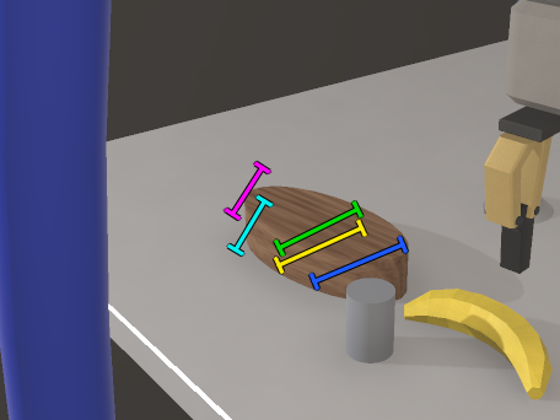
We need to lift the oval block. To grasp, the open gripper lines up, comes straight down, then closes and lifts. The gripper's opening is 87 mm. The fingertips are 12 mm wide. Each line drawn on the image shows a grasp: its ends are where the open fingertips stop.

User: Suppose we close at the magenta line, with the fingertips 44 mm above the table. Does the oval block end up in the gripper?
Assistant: No.
